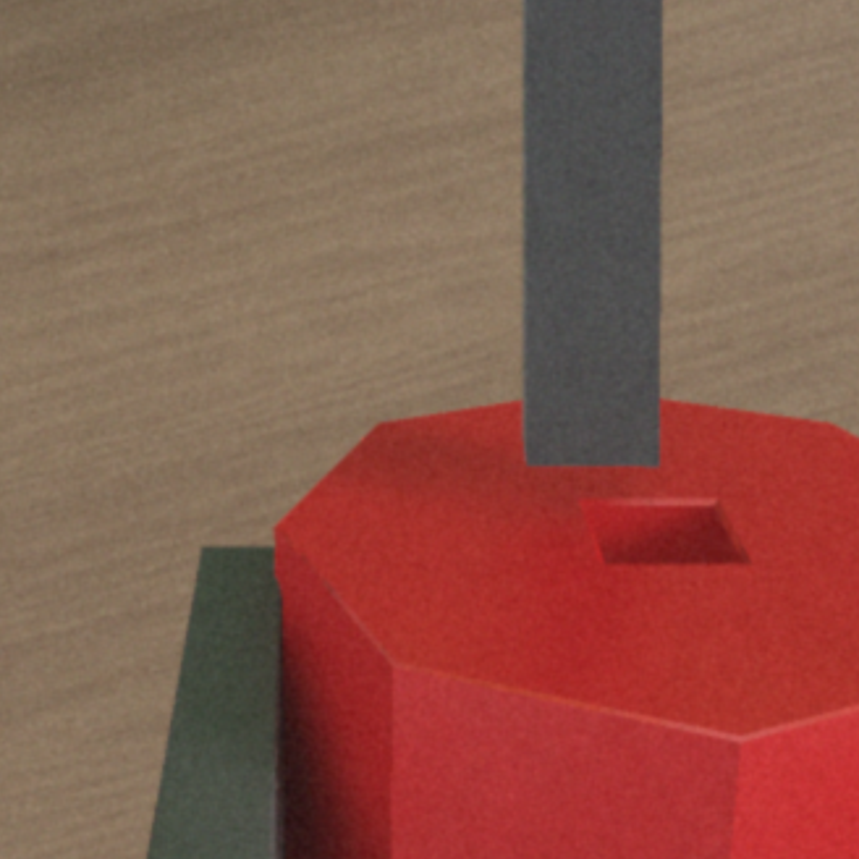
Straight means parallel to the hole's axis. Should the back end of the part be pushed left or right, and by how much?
Right, 3°
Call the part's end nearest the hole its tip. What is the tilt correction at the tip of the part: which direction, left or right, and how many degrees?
Left, 3°
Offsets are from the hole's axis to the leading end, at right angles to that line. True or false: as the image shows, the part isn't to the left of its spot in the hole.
False
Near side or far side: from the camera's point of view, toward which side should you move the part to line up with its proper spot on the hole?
Near side
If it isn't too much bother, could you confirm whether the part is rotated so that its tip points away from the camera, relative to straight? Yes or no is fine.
No
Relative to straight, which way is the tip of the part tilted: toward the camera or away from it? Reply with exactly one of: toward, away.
toward
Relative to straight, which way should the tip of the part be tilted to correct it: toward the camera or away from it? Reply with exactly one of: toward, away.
away
